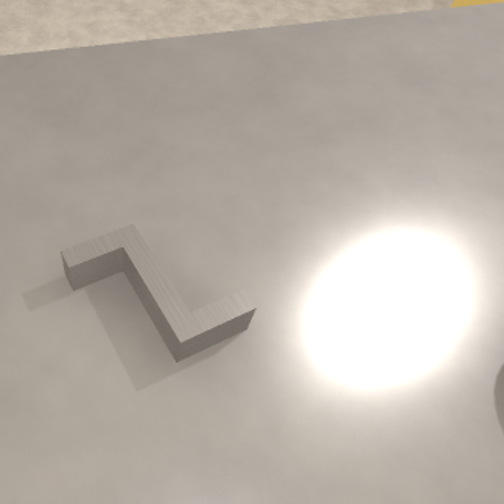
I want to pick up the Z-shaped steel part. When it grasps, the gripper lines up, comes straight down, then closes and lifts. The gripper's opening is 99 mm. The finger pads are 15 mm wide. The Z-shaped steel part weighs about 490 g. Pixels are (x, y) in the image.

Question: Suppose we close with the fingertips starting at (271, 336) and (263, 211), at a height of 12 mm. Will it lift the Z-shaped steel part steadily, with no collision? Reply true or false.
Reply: false
